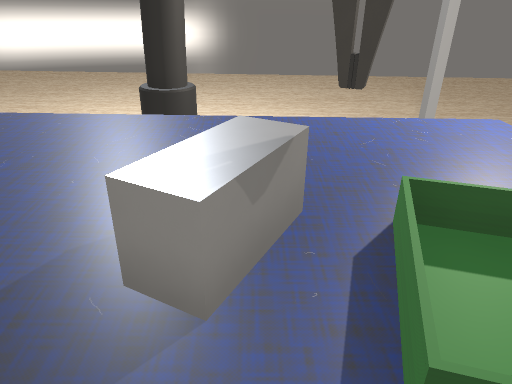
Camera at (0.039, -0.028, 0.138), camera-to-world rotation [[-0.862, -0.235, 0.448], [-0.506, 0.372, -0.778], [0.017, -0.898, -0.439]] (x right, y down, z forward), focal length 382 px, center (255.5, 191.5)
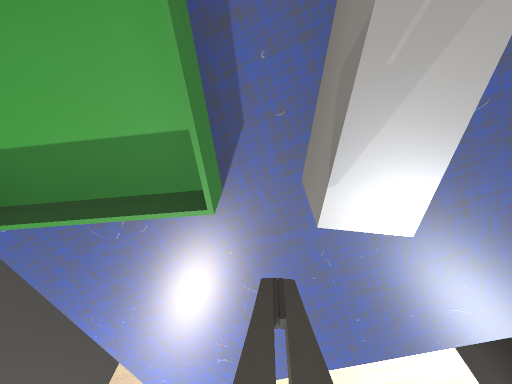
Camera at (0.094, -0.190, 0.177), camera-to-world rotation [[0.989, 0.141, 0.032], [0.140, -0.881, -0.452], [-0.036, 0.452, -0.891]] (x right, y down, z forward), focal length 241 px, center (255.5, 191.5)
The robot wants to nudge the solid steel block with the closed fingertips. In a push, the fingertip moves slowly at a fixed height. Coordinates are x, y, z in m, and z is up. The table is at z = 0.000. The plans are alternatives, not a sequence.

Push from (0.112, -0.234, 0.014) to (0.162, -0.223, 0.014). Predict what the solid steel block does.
It slides, and turns counterclockwise by about 35° (seen from above).

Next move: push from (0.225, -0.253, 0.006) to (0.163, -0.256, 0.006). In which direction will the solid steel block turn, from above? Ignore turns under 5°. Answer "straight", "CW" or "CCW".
CW

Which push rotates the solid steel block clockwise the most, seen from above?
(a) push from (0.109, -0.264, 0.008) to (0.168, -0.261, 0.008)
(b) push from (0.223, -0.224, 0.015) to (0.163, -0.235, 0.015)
(b)

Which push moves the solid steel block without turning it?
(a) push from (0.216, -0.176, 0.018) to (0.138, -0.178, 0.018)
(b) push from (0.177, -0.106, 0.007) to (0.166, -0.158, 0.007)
(b)

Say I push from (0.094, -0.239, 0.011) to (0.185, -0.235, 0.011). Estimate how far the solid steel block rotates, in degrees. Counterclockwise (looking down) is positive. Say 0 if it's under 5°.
49

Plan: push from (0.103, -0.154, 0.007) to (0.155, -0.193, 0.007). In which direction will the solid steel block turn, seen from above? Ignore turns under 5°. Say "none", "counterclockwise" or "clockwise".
clockwise
